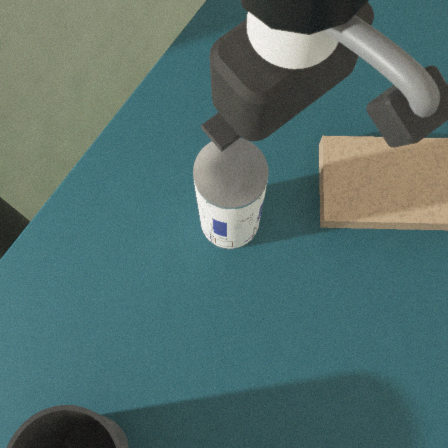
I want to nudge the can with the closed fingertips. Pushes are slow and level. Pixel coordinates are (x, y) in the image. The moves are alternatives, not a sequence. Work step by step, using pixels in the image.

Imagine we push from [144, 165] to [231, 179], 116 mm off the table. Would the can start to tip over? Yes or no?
Center of mass: [230, 199]
The push is 116 mm up, and the edge of the base is 26 mm past the center of mass.
Tipping takes table friction over about 0.2, and most tables have more.
Answer: Yes

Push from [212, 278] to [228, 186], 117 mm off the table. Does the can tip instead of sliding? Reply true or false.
Center of mass: [230, 199]
The push is 117 mm up, and the edge of the base is 26 mm past the center of mass.
Tipping takes table friction over about 0.2, and most tables have more.
Answer: true
